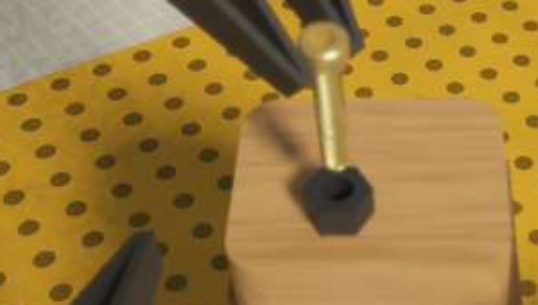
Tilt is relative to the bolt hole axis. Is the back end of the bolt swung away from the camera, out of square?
No
